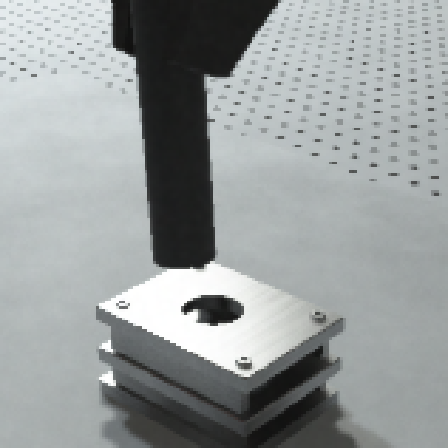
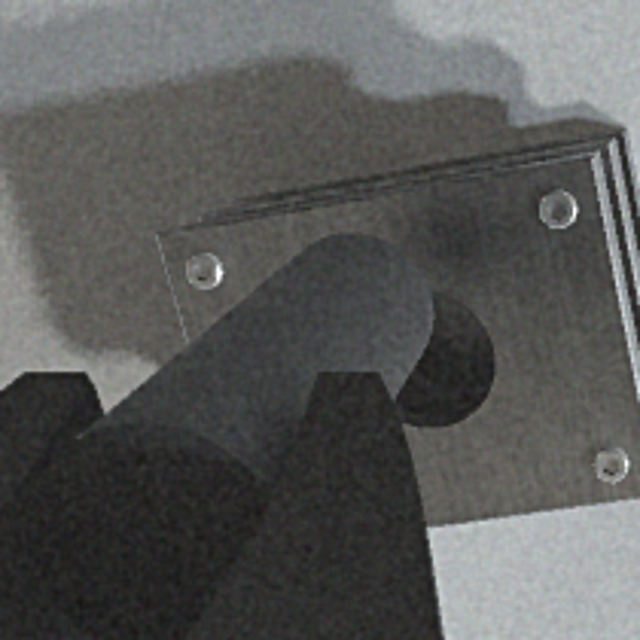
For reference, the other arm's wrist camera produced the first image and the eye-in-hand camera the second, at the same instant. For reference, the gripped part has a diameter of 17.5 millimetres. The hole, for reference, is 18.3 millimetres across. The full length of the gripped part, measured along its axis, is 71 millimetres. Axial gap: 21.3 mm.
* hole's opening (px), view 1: (212, 309)
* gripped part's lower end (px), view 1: (184, 257)
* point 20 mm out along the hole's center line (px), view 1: (213, 248)
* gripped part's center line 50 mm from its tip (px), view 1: (171, 76)
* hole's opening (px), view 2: (424, 360)
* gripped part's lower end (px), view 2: (355, 310)
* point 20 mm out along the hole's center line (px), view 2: (380, 404)
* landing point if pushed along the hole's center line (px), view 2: (406, 272)
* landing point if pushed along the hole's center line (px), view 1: (185, 323)
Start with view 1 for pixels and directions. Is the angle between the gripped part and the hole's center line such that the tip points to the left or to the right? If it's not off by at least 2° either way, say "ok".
right
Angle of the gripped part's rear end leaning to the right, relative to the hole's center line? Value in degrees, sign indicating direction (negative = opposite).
-4
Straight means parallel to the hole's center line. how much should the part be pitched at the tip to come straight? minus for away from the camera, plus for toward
-5°
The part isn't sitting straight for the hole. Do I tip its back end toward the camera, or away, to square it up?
Toward
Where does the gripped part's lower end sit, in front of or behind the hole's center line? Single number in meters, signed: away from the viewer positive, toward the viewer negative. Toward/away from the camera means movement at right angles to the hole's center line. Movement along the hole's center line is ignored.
-0.0082
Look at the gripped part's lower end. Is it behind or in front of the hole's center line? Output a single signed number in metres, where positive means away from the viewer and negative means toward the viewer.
-0.0082
